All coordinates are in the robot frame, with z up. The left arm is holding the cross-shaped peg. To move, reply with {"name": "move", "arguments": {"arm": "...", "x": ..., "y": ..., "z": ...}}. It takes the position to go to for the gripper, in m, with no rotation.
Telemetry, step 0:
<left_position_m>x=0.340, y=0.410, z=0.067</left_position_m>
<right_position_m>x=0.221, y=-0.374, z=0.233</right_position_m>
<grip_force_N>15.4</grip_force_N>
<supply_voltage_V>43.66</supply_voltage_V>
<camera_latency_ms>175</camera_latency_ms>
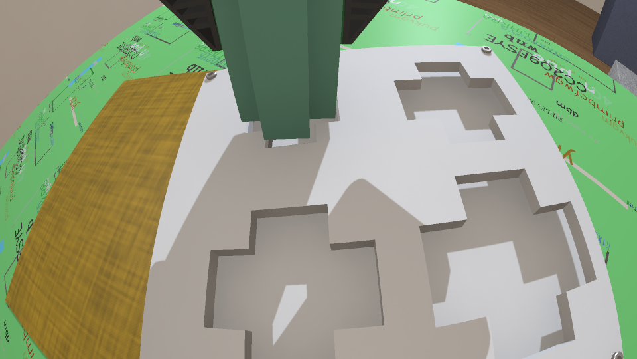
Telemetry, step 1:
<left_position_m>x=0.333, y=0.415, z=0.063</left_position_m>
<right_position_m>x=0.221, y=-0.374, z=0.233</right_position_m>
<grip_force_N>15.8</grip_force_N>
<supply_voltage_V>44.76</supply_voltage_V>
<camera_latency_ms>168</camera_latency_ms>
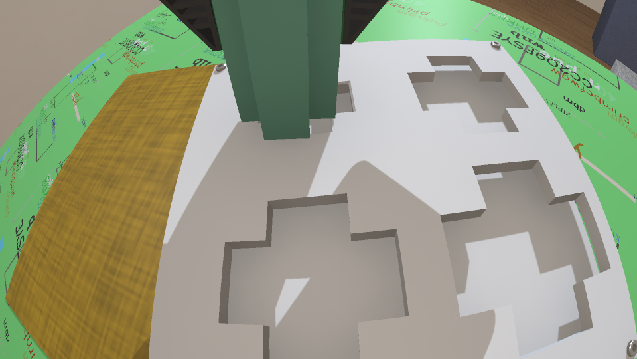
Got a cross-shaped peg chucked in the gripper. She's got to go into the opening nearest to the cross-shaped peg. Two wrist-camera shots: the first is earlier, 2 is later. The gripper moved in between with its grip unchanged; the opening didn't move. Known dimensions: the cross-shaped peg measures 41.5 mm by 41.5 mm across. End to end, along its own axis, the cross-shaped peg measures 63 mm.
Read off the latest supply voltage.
44.76 V
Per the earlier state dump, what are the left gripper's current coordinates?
x=0.333, y=0.415, z=0.063
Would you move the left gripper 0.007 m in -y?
{"name": "move", "arguments": {"arm": "left", "x": 0.333, "y": 0.408, "z": 0.063}}
